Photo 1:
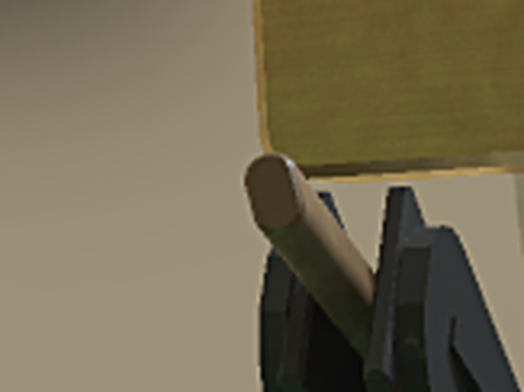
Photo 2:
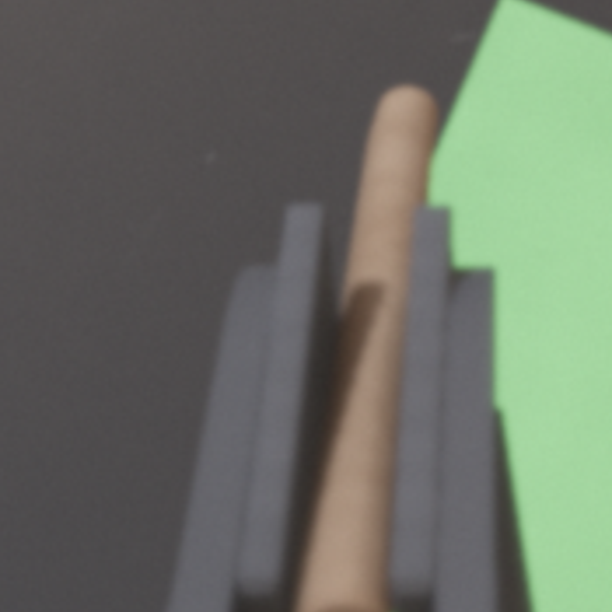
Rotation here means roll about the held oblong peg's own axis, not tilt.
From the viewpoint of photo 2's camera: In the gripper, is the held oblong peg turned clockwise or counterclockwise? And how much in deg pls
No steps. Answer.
16.6° clockwise

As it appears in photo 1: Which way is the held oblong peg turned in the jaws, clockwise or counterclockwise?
Counterclockwise

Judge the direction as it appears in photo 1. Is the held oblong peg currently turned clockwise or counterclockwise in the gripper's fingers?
Counterclockwise
